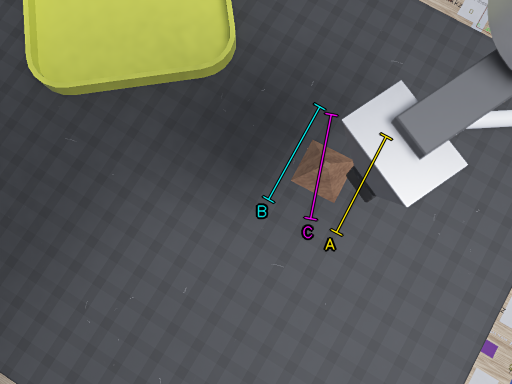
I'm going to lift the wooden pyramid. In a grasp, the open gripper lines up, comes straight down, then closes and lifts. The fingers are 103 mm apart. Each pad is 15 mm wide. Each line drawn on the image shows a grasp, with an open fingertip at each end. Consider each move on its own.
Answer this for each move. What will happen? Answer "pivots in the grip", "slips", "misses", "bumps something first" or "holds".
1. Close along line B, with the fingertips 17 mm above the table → misses
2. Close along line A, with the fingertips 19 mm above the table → misses
